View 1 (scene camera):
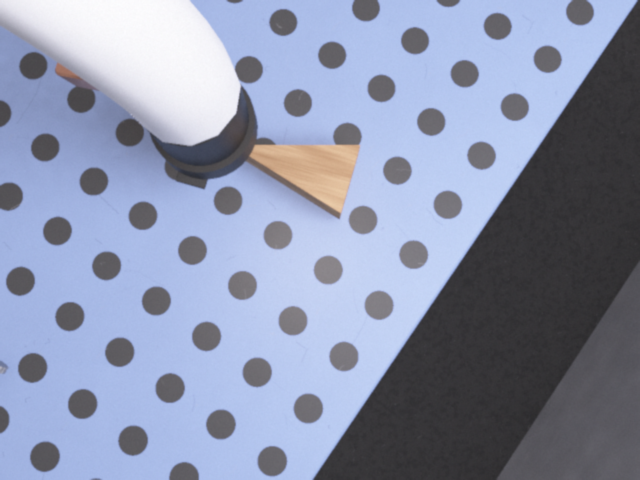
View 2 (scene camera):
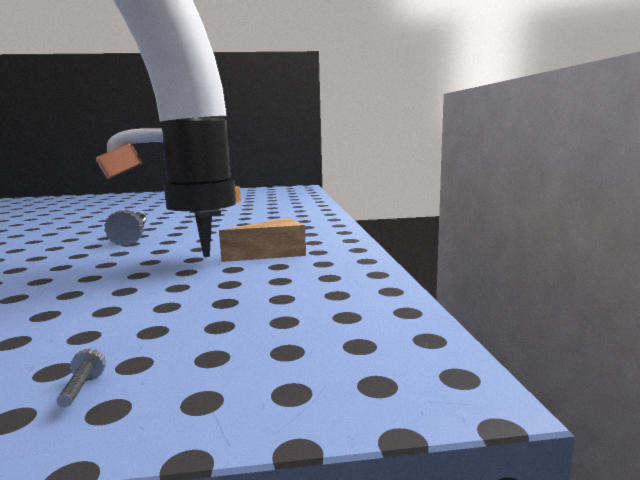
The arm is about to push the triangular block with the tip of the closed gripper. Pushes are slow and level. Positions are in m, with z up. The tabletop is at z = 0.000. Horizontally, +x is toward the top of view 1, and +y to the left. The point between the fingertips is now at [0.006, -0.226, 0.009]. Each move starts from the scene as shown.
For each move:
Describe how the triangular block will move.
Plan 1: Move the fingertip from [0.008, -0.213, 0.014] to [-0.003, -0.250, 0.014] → It slides along with almost no turn.
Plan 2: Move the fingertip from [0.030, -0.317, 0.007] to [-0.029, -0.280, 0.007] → It slides, and turns counterclockwise by about 40° (seen from above).
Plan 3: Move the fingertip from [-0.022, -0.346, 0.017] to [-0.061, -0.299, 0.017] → It slides, and turns clockwise by about 25° (seen from above).
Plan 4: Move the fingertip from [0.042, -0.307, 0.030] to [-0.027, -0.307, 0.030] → It slides, and turns clockwise by about 25° (seen from above).
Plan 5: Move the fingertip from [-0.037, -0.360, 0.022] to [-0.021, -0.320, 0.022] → It slides along with almost no turn.
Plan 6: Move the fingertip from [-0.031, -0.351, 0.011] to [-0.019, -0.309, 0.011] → It slides along with almost no turn.
